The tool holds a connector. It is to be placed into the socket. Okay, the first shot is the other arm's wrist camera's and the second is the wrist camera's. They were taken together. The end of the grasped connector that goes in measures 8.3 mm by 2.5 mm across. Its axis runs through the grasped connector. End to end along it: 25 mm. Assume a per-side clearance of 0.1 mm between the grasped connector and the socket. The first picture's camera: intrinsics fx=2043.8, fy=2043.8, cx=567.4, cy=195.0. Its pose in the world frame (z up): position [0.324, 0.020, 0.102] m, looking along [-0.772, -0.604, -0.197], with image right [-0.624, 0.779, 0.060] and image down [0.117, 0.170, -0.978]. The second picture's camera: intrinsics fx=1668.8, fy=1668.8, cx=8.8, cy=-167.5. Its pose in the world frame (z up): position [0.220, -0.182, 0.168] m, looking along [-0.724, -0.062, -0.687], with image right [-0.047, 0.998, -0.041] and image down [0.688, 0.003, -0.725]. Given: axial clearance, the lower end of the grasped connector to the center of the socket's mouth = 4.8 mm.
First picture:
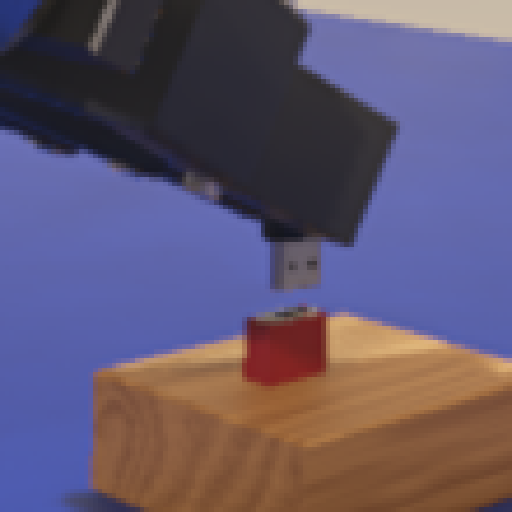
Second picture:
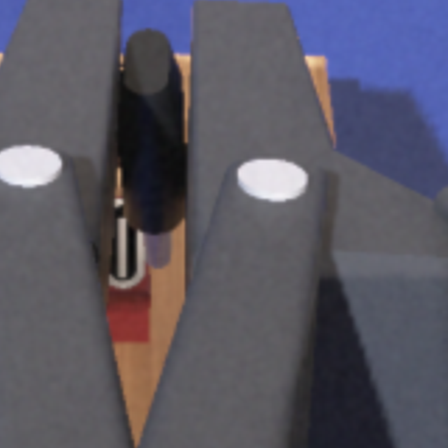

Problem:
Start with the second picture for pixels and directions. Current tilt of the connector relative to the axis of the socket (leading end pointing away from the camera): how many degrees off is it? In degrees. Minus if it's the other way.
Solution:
-1
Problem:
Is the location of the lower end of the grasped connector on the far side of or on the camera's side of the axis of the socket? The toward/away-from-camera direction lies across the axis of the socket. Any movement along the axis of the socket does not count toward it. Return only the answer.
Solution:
camera's side
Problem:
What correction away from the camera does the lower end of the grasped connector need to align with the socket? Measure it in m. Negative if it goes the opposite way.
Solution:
0.0018
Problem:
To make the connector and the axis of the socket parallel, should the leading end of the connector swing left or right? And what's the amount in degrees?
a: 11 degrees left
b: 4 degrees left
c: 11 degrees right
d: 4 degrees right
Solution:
b
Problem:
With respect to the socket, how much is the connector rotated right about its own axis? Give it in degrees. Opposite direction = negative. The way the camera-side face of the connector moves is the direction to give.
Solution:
-3
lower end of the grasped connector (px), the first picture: x=295, y=287
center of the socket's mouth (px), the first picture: x=287, y=314
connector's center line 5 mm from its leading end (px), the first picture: x=295, y=251
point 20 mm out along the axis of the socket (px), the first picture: x=291, y=174
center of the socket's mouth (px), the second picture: x=122, y=242
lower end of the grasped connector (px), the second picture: x=158, y=232
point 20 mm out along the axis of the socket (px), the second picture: x=123, y=117
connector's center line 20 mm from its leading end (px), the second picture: x=149, y=96
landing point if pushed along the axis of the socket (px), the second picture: x=157, y=260
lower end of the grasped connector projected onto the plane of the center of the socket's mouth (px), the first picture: x=294, y=321
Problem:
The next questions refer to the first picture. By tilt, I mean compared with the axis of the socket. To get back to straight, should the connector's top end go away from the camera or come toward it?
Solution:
Toward
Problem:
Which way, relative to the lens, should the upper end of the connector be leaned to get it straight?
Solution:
Toward the lens
